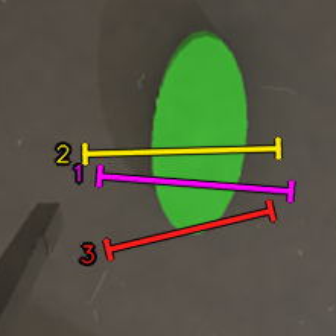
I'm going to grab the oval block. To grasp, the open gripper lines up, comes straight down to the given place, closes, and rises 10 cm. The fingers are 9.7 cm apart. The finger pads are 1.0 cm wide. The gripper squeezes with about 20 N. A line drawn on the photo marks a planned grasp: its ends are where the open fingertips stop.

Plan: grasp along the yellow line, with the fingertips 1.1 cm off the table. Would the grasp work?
Yes
